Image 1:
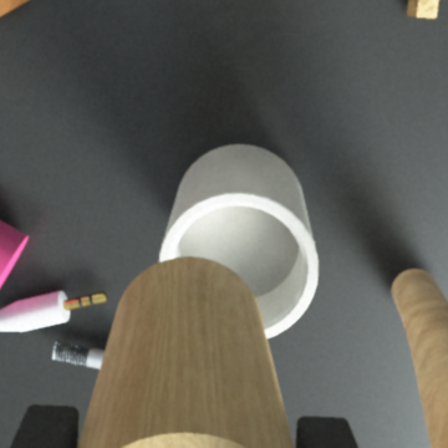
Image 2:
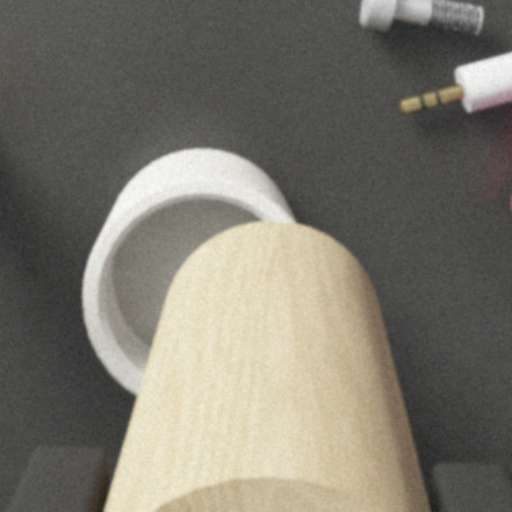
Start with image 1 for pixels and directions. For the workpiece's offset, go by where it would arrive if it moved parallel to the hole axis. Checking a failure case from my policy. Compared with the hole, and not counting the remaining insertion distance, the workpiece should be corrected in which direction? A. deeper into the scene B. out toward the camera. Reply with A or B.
B

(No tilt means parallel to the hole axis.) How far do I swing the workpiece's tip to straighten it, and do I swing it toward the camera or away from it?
6°, toward the camera

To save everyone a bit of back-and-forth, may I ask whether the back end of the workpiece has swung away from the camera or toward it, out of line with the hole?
Toward

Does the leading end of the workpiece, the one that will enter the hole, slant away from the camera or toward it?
away

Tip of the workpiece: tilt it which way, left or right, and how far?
3° to the right

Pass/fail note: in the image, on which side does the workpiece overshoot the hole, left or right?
Left

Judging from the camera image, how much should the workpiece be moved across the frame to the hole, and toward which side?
9.9 mm toward the right

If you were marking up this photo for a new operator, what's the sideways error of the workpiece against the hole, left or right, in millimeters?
Left, 9.9 mm
